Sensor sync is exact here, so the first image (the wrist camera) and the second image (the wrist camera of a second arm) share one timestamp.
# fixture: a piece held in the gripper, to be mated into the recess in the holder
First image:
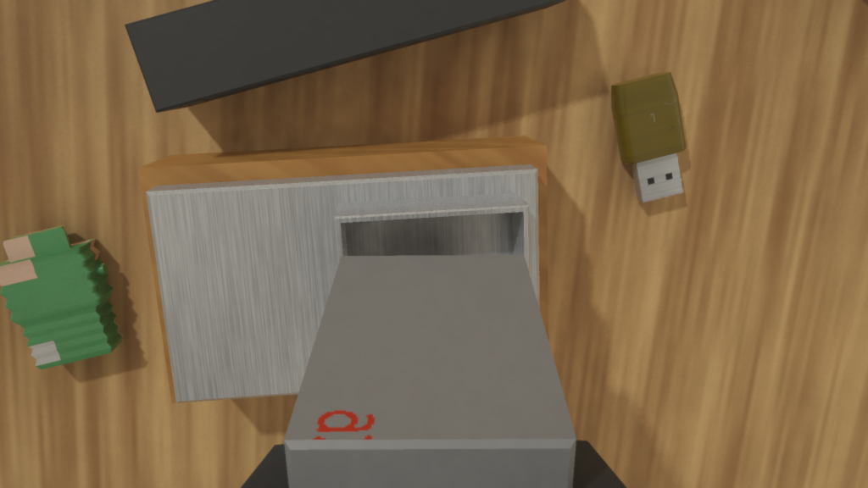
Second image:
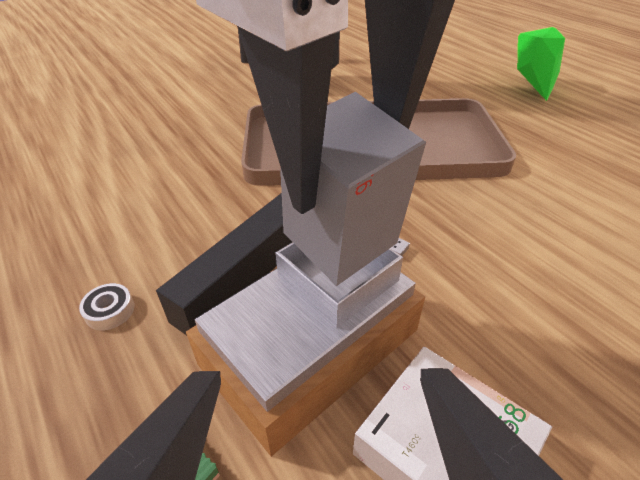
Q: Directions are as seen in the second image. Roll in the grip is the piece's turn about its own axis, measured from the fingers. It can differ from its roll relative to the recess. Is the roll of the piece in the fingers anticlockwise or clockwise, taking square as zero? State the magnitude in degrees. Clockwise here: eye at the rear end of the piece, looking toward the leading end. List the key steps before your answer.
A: Across its leading end, its midline runs from (315,216) to (366,263)
Square in the fingers, that would run from (315,215) to (366,263)
So it's rolled about 0°
=> 0 degrees
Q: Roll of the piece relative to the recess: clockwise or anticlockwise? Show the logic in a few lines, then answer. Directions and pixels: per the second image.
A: Across its leading end, its midline runs from (315,216) to (366,263)
Matched to the recess, that would run from (314,216) to (367,263)
So it's rolled about 2° clockwise
=> Clockwise
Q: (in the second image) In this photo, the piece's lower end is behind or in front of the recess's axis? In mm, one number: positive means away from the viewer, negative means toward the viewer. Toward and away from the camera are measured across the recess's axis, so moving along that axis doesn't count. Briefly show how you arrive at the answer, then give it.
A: The second image: leading end at (340,239), recess at (339,254)
The first image: leading end at (433,333), recess at (437,304)
Let g be the gap along the axis, d the offset away from the second image's camera, and s the offset to the right in the second image
s ≈ 0.2 mm
In the second image it looks 6.6 mm out along the axis: 0.71 g + 0.7 d = 6.6
In the first image it looks 5.4 mm out along the axis: 0.32 g - 0.54 d + 0.78 s = 5.4
Solving: g = 11.9 mm, d = -2.7 mm
=> -2.7
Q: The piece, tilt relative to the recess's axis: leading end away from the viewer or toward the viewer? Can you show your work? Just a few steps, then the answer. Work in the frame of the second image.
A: Leading end at (340,239)
50 mm back along its center line: (350,149)
If it were straight, that would be at (343,135)
The difference has a component of 12.4 px toward the viewer
At about 1.51 px/mm, that's 12.4 / 1.51 = 8.2 mm
Its rear end leans asin(8.2 / 50) = 9° that way, so its leading end points away from the viewer
=> Away
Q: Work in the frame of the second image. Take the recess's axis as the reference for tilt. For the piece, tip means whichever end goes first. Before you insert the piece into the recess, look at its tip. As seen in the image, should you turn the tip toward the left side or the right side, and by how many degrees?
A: The right side, 3 degrees
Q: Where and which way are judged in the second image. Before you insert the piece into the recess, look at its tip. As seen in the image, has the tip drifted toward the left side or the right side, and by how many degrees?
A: The left side, 3 degrees
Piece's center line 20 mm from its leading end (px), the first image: (432,390)
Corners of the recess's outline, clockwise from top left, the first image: (340,222), (523,211), (526,380), (354,393)
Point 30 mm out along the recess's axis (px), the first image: (450,358)
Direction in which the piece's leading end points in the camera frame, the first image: [0.00, -0.38, 0.93]
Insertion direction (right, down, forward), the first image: [-0.07, -0.23, 0.97]
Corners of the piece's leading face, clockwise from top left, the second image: (286,234), (343,199), (394,244), (336,285)
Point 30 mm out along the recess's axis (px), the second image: (340,201)
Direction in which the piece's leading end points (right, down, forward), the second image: [-0.04, 0.60, 0.80]
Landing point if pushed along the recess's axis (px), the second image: (339,258)
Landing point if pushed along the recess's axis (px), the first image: (429,314)
